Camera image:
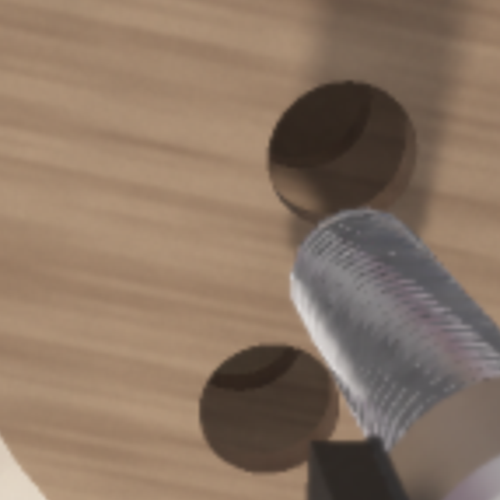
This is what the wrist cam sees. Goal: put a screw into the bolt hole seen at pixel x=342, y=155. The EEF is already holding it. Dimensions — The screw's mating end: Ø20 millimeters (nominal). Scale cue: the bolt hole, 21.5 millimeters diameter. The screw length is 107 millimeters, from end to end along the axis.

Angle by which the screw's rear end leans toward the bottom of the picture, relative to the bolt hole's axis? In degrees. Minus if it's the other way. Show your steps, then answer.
Tip at (357, 274)
50 mm back along its center line: (435, 388)
If it were straight, that would be at (436, 407)
The difference has a component of 19.0 px toward the top of the picture
At about 8.06 px/mm, that's 19.0 / 8.06 = 2.4 mm
Its rear end leans asin(2.4 / 50) = 3° that way, so its tip points toward the bottom of the picture
So: -3
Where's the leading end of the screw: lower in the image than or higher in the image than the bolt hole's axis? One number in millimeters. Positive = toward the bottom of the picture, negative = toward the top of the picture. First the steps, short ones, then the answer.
Tip at (357, 274), bolt hole at (342, 155)
Gap along the axis ≈ 6.1 mm
Pushed straight in, it lands at (350, 261)
Its miss has a component of 106.0 px toward the bottom of the picture
Scale that way ≈ 6.69 px/mm
Offset = 106.0 / 6.69 = 15.8 mm
So: 15.8
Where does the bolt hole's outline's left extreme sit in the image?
(267, 155)
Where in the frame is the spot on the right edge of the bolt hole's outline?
(416, 155)
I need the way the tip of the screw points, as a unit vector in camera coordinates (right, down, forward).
[0.01, -0.33, 0.94]
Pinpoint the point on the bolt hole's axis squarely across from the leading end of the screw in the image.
(349, 166)
